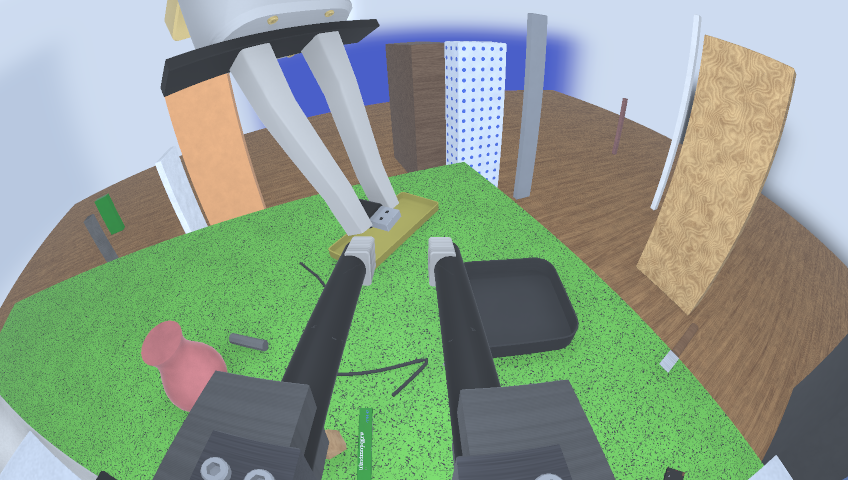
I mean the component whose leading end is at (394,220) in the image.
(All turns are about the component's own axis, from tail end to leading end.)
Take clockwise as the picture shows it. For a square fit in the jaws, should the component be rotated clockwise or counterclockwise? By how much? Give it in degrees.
clockwise, 11°

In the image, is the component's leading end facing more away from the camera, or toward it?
toward

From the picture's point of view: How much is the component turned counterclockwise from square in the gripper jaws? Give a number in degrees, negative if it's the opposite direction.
11
